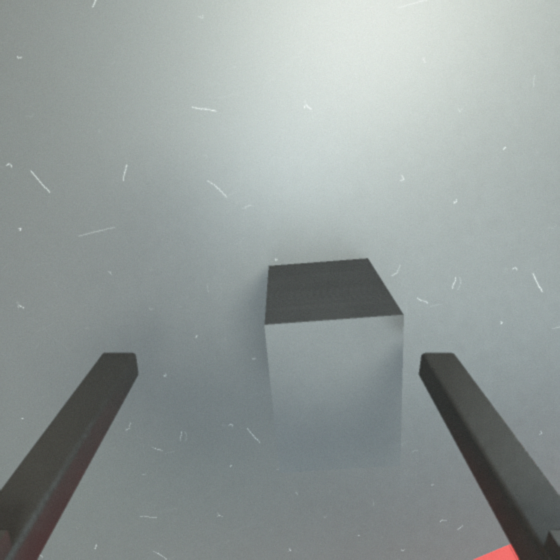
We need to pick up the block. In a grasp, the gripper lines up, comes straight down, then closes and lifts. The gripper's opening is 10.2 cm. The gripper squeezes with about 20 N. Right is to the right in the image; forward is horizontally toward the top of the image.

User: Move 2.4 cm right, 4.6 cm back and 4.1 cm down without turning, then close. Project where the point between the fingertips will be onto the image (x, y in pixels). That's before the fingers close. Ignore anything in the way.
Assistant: (327, 398)

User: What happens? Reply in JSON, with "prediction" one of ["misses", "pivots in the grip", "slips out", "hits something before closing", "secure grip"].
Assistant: {"prediction": "secure grip"}
